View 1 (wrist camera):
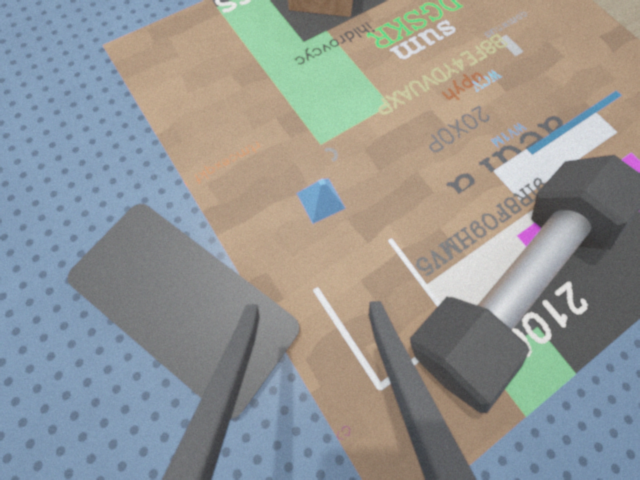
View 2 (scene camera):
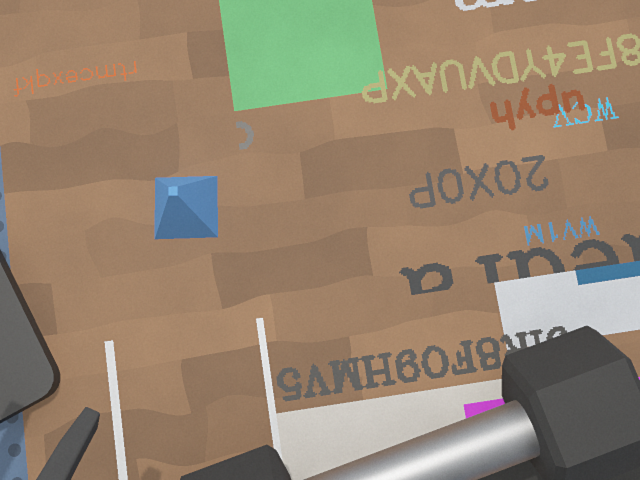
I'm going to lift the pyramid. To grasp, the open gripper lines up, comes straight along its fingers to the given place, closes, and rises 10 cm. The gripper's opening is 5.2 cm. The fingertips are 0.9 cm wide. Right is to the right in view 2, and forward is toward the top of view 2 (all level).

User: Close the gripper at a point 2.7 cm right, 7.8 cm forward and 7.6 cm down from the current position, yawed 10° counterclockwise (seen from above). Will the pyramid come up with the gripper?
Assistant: No.
